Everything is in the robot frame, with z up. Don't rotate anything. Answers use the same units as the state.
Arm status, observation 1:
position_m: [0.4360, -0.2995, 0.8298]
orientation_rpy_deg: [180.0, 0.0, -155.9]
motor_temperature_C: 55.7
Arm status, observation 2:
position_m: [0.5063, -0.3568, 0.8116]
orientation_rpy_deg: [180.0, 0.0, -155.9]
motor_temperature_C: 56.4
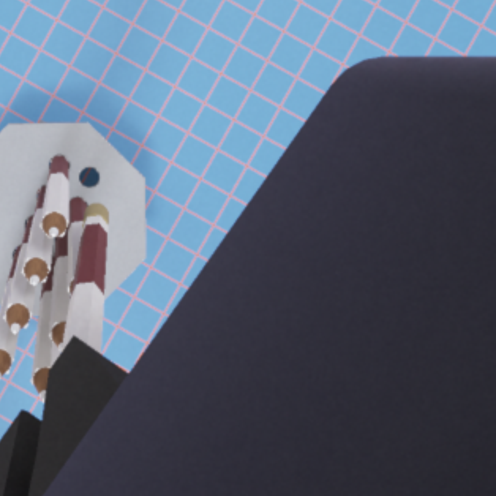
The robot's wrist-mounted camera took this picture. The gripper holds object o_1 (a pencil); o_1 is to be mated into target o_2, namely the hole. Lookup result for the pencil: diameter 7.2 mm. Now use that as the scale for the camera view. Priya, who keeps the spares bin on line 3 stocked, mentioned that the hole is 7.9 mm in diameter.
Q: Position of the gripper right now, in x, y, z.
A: [0.5063, -0.3568, 0.8116]

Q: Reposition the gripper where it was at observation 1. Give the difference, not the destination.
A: [-0.0703, 0.0573, 0.0182]
